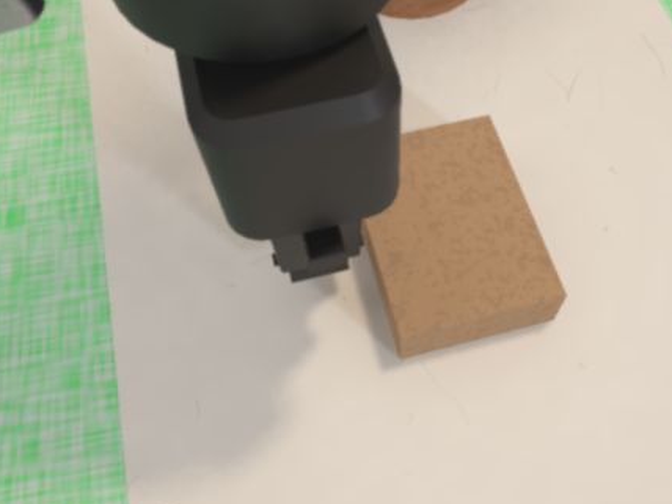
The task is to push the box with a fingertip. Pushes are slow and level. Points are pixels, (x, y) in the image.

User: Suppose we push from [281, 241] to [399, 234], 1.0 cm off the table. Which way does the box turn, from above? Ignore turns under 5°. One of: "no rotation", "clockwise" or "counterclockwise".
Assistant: no rotation

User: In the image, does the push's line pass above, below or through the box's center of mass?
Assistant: Through it

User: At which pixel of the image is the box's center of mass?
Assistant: [446, 231]

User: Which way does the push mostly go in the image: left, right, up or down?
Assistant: right
